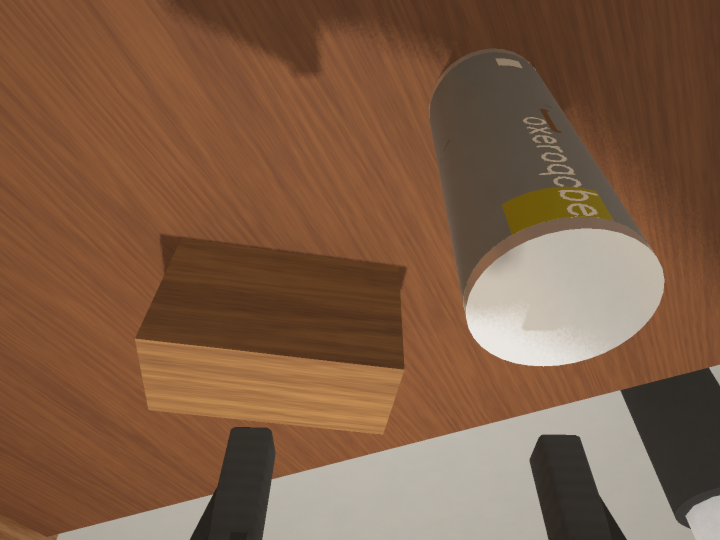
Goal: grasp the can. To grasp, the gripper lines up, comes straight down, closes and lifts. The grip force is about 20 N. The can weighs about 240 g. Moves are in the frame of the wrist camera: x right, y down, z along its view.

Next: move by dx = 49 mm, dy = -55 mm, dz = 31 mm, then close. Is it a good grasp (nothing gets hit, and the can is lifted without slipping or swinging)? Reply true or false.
true

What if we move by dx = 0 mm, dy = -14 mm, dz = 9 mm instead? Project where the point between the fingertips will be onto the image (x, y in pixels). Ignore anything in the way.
[400, 378]

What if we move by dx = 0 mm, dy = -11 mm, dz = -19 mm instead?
[411, 418]

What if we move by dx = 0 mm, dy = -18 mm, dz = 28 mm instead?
[396, 352]

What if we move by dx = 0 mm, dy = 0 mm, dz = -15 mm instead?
[409, 468]

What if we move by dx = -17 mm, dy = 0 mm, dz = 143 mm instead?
[347, 351]

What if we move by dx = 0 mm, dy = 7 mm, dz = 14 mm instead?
[398, 451]

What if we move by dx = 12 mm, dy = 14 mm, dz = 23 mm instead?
[438, 466]
